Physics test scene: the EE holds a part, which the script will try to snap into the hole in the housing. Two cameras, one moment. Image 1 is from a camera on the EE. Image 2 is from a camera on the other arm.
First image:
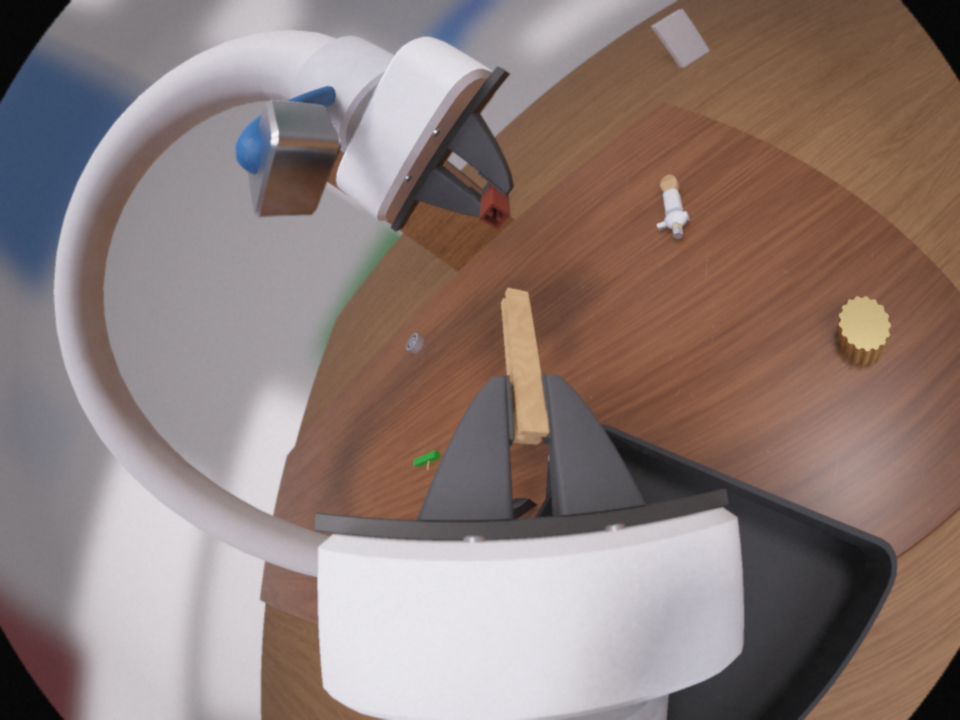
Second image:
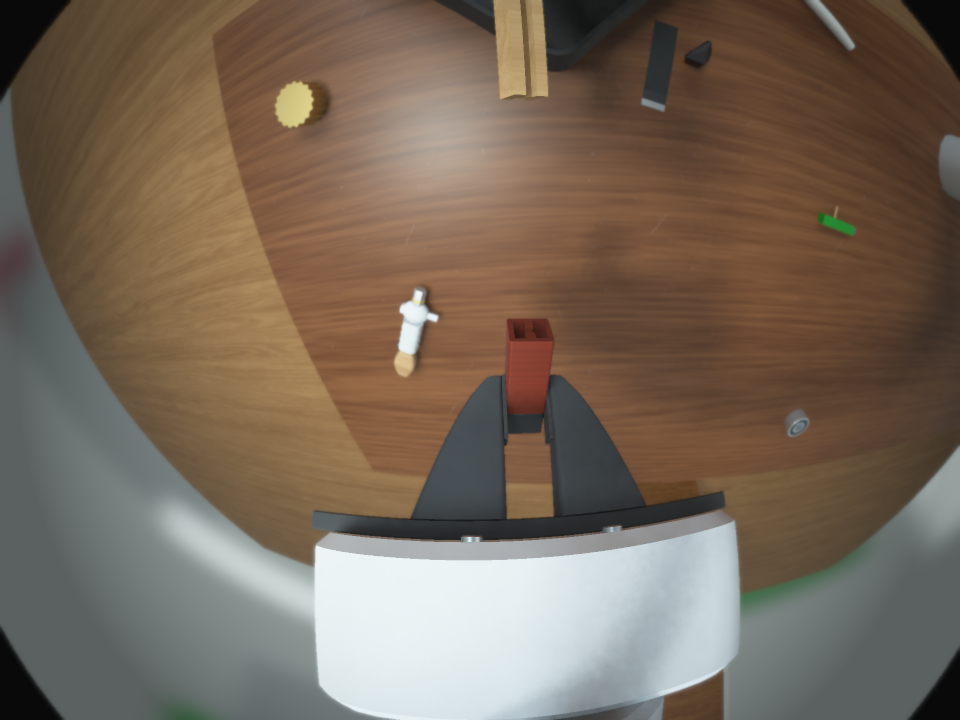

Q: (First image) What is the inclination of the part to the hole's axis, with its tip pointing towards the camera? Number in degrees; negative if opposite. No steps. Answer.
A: -1
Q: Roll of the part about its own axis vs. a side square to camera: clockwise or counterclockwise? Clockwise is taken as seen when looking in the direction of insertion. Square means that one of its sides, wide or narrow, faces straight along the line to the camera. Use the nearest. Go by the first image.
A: Clockwise
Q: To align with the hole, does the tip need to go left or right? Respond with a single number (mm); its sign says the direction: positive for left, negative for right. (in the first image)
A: 8.4
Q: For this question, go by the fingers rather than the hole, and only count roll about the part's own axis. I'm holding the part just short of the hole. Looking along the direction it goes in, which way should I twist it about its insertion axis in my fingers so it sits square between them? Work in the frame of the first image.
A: Counterclockwise
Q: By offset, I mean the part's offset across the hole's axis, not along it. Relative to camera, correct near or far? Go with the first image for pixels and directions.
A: Near
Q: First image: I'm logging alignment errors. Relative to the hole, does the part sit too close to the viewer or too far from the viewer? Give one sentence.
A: It sits too far from the viewer.
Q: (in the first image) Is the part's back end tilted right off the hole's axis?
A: Yes
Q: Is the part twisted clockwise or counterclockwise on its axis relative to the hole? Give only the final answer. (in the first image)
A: Counterclockwise
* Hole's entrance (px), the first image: (494, 216)
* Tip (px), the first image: (514, 297)
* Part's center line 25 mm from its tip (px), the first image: (519, 342)
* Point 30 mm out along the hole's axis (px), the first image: (494, 247)
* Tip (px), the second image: (523, 97)
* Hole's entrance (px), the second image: (529, 329)
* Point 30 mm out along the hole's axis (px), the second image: (536, 227)
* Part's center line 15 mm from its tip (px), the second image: (520, 44)
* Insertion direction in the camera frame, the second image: [0.00, 0.79, 0.61]
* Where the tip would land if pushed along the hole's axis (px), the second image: (516, 315)
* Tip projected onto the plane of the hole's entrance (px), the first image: (510, 220)
